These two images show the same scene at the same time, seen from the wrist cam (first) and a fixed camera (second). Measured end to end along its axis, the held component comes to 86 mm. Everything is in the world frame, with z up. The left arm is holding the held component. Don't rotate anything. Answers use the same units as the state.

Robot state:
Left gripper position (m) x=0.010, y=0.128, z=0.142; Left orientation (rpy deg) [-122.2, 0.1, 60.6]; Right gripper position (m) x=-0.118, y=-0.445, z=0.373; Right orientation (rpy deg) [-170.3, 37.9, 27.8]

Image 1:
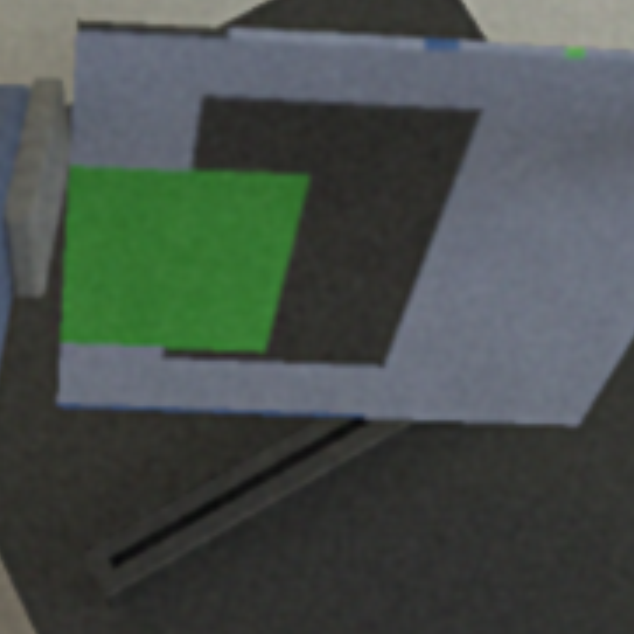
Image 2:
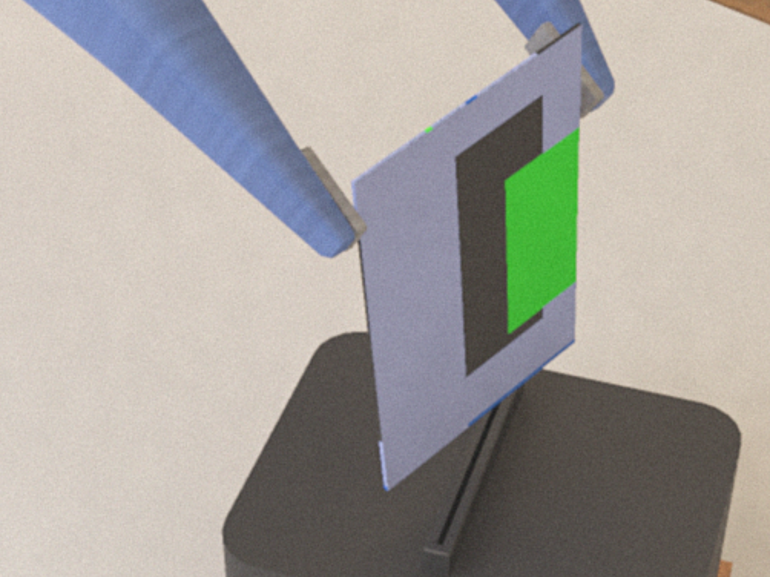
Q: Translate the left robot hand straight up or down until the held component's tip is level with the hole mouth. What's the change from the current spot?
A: x=0.000, y=0.000, z=-0.010
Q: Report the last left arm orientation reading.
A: [-122.2, 0.1, 60.6]
